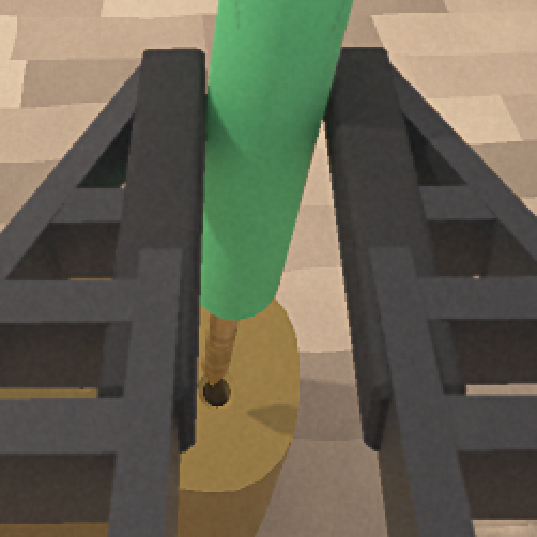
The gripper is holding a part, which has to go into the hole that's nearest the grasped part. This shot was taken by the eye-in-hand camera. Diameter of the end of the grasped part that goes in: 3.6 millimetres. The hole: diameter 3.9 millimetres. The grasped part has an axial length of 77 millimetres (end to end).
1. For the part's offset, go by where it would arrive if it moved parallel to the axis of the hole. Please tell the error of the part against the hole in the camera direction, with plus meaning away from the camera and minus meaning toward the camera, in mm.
-2.3 mm

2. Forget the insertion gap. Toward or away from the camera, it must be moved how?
Away from the camera

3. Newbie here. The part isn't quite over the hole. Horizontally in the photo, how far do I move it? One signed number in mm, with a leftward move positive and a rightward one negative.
-0.9 mm

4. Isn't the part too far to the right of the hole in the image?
No
